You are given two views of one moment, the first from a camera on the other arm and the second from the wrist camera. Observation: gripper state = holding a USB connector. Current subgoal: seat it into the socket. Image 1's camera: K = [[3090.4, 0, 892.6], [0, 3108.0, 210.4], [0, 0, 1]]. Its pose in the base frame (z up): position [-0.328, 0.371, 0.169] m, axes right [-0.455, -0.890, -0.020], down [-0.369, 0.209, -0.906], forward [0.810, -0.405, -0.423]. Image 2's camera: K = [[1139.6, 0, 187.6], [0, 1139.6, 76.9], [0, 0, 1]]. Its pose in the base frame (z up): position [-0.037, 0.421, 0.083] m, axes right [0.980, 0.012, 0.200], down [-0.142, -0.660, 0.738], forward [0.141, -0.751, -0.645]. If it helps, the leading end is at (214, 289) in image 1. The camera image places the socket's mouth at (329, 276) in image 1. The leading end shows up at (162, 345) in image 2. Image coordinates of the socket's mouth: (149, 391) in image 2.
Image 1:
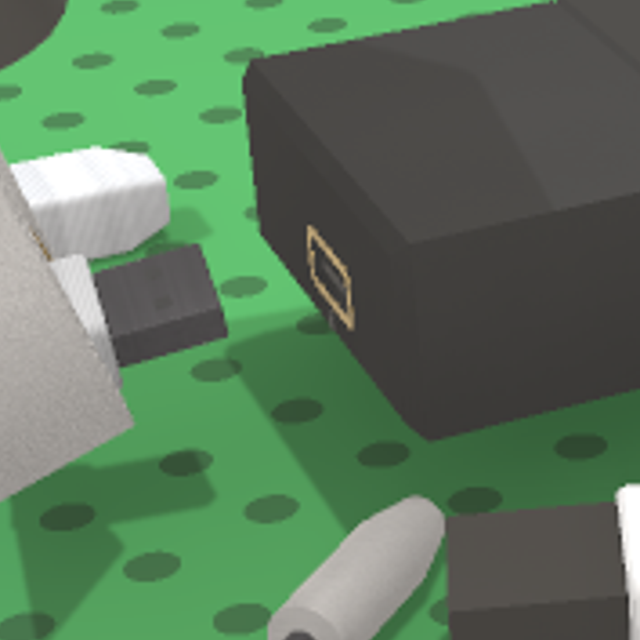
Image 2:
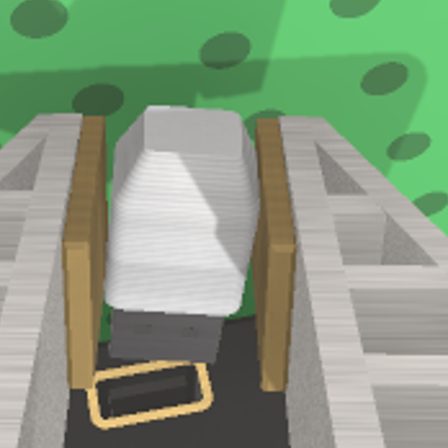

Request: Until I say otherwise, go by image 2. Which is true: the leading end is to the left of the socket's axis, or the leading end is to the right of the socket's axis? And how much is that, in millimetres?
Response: 1.7 mm right
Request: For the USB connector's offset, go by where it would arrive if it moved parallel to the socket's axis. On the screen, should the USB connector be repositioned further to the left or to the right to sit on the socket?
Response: It should be repositioned further to the left.
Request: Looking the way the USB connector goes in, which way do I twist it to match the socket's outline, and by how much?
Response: Counterclockwise, 12°
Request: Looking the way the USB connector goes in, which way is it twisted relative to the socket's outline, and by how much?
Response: Clockwise, 12°
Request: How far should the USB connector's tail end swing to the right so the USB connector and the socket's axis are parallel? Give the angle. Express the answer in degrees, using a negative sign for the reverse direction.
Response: -5
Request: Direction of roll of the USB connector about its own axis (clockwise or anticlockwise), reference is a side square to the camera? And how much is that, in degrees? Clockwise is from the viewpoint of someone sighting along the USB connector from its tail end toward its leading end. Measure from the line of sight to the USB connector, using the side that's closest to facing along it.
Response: 6 degrees anticlockwise
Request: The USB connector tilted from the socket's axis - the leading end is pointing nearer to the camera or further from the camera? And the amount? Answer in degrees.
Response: 8 degrees nearer
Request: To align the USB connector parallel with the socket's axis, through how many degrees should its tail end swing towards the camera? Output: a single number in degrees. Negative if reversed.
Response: 8
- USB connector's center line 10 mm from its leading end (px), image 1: (123, 315)
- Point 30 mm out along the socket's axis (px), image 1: (56, 338)
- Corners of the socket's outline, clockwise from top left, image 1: (309, 232), (345, 277), (350, 320), (314, 275)
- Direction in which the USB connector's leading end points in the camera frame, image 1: [0.93, -0.28, 0.25]
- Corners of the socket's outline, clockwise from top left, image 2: (94, 381), (195, 362), (204, 401), (101, 420)
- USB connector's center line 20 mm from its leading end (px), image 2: (179, 228)
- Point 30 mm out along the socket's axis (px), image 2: (145, 259)
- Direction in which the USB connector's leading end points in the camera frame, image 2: [-0.10, 0.76, 0.64]
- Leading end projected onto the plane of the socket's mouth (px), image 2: (162, 394)
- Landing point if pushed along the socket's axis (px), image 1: (324, 264)
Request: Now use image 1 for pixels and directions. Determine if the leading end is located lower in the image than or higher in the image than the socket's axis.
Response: Higher
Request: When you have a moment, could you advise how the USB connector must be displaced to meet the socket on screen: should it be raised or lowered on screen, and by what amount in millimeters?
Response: Lowered, 1.4 mm
